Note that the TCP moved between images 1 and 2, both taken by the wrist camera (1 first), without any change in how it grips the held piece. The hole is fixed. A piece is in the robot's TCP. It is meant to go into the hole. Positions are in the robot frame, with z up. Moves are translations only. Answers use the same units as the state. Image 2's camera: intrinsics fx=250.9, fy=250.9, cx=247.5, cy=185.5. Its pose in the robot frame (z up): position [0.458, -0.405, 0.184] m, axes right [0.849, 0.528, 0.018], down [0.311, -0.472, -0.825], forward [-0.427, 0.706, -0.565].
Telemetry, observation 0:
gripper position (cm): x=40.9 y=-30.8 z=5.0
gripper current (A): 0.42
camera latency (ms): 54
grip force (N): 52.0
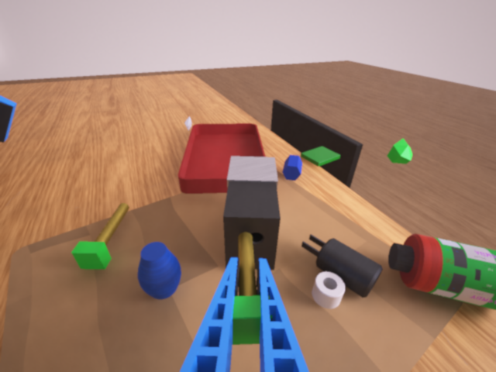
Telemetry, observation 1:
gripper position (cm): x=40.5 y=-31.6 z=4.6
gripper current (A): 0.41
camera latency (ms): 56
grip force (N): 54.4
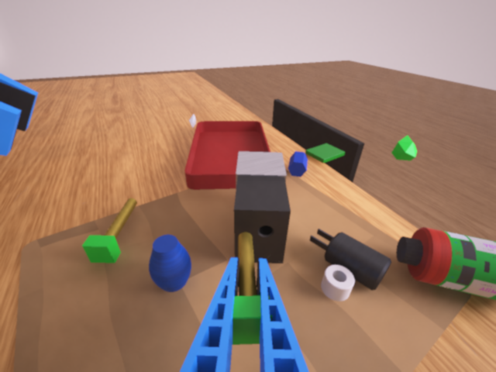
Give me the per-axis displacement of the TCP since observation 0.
x=-0.4 y=-0.8 z=-0.4
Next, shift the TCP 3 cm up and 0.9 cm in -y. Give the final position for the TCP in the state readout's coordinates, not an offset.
x=40.5 y=-32.5 z=7.6
